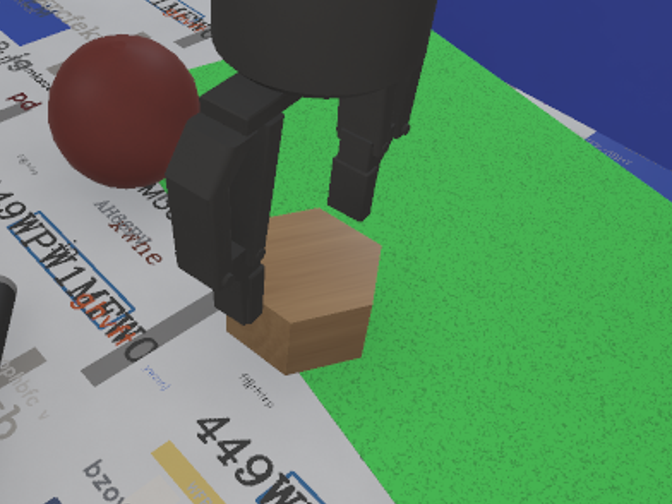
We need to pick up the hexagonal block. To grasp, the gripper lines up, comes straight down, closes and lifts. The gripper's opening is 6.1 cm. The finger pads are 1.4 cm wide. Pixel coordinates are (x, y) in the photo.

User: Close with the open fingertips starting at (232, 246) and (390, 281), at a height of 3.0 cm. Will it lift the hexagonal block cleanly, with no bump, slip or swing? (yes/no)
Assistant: no
